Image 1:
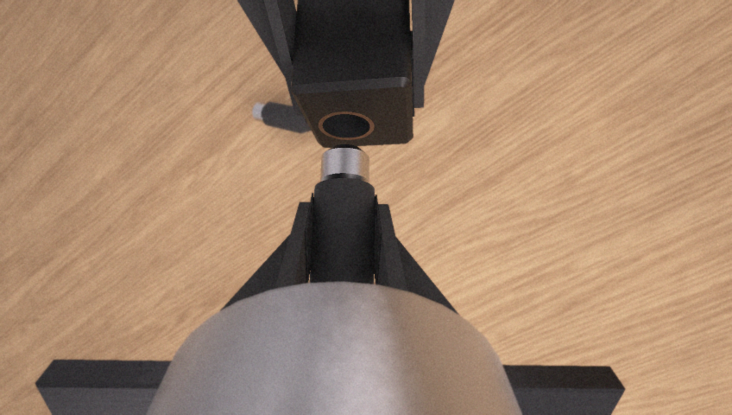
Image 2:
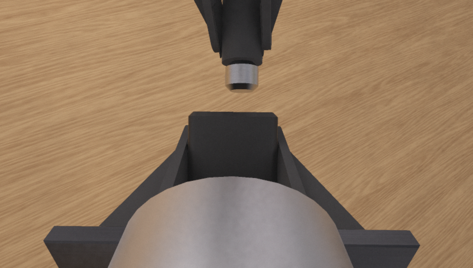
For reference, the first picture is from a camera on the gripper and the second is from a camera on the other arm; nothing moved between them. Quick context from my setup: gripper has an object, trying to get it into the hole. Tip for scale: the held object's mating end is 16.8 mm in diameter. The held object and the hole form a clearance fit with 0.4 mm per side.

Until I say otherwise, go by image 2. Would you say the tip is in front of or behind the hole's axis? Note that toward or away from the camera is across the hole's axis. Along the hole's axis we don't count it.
in front
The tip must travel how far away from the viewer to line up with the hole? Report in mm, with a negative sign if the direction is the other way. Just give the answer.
3.4
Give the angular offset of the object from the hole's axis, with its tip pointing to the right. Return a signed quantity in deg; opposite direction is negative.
0
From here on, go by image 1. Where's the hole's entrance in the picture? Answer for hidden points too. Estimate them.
(346, 126)
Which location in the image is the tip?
(345, 151)
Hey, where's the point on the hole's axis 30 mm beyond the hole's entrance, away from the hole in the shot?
(344, 204)
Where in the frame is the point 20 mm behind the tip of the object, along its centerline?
(344, 206)
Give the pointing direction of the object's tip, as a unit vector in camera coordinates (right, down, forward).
[0.01, -0.95, 0.30]
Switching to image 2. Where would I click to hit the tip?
(241, 91)
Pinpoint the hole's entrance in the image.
(242, 115)
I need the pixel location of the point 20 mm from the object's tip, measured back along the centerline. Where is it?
(242, 51)
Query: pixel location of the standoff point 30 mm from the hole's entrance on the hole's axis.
(243, 57)
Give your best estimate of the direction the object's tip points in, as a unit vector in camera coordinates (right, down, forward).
[-0.01, 1.00, 0.01]
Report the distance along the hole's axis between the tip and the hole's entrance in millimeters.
11.9 mm
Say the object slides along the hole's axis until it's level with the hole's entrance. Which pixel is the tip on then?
(241, 115)
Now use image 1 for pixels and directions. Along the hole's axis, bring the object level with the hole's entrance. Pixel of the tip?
(346, 121)
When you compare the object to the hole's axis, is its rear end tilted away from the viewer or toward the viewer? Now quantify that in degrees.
0°
